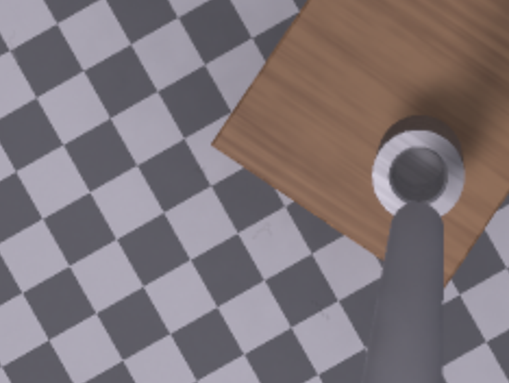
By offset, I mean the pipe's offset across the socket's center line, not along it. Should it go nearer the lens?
Yes
